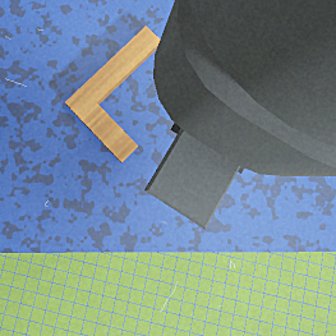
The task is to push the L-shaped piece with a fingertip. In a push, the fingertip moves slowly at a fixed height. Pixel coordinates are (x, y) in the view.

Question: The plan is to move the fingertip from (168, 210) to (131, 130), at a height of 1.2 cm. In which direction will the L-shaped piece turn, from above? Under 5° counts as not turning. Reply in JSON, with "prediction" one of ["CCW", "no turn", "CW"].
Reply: {"prediction": "no turn"}
